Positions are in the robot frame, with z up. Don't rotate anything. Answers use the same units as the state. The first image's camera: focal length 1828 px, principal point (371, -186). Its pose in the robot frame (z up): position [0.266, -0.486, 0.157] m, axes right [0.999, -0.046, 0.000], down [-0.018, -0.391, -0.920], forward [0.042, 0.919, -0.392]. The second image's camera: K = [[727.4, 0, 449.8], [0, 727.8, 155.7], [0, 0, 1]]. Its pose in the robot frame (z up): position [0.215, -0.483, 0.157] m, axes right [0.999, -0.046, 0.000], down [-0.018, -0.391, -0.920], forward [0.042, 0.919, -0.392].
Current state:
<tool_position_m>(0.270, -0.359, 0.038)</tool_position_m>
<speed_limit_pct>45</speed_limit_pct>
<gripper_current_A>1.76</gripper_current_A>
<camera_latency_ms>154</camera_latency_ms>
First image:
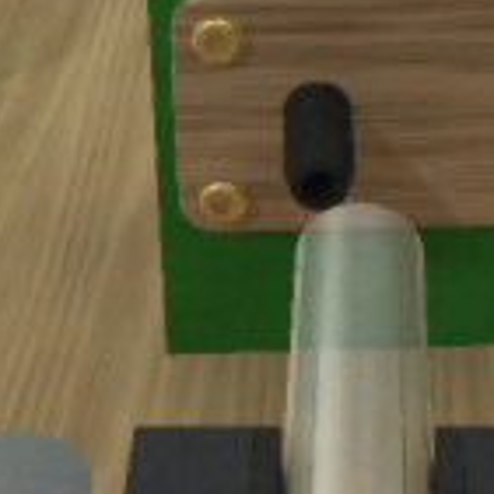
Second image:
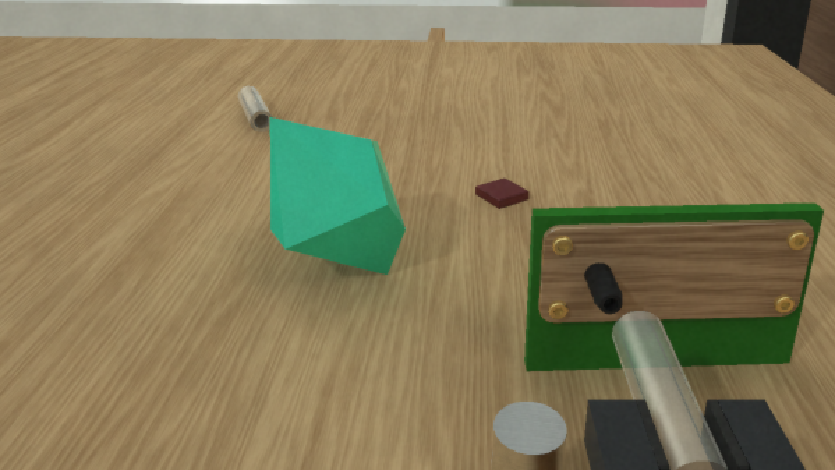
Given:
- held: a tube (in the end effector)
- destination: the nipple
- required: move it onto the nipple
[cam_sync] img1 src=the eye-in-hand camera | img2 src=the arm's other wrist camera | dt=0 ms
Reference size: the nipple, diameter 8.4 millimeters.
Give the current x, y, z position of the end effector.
(0.270, -0.359, 0.038)
